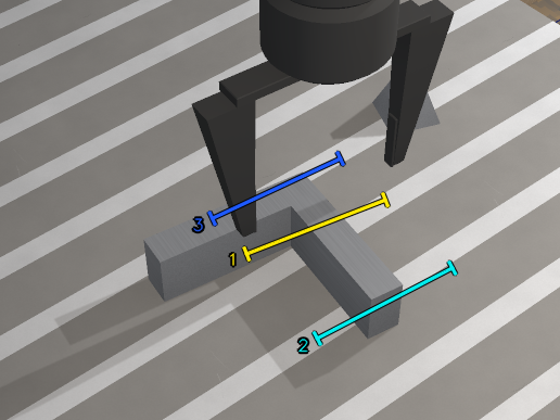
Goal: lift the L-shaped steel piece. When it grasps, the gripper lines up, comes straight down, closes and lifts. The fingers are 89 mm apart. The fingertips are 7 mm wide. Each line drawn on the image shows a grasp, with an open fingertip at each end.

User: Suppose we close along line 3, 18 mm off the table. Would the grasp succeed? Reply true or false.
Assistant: false
